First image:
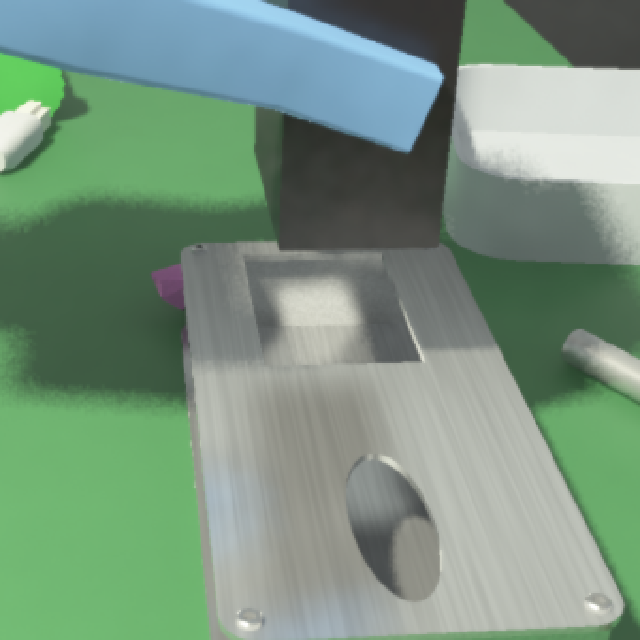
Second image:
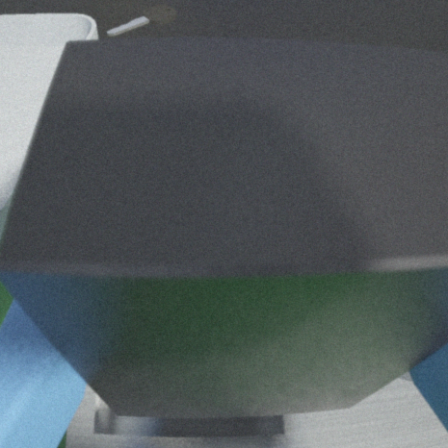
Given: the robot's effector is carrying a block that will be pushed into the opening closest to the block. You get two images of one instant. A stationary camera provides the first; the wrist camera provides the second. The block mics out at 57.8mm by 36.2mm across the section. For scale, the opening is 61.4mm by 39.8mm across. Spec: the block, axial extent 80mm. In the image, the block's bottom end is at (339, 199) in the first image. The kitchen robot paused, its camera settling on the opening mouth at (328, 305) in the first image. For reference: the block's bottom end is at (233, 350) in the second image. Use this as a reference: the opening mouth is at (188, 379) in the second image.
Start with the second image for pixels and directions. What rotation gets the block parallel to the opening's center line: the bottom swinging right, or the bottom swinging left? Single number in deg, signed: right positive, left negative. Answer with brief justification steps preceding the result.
Bottom at (233, 350)
50 mm back along its center line: (258, 257)
If it were straight, that would be at (258, 257)
The difference has a component of 0.0 px left
At about 6.08 px/mm, that's 0.0 / 6.08 = 0.0 mm
Its top leans asin(0.0 / 50) = 0° that way
Answer: 0
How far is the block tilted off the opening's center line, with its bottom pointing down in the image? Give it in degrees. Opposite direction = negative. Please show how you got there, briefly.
Bottom at (233, 350)
50 mm back along its center line: (258, 257)
If it were straight, that would be at (258, 257)
The difference has a component of 0.0 px up in the image
At about 5.36 px/mm, that's 0.0 / 5.36 = 0.0 mm
Its top leans asin(0.0 / 50) = 0° that way
Answer: 0
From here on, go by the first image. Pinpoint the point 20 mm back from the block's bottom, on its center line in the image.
(345, 119)
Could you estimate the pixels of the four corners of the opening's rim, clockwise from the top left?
(243, 255), (382, 252), (425, 362), (264, 366)
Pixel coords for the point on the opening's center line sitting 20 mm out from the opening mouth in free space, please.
(332, 235)
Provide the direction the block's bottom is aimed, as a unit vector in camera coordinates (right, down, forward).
[-0.03, 0.83, 0.56]
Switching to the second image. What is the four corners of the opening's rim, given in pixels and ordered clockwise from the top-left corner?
(102, 323), (276, 323), (284, 433), (92, 433)
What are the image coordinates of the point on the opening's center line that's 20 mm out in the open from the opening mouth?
(188, 363)
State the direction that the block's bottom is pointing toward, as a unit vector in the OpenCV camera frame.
[0.00, 0.64, 0.77]
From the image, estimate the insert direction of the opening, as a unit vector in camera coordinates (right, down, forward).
[0.00, 0.64, 0.77]
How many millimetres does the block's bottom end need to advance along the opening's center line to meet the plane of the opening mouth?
35.0 mm
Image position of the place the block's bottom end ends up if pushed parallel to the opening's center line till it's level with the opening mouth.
(224, 381)
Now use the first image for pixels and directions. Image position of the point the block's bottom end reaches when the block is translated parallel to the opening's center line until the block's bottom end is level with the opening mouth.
(331, 326)
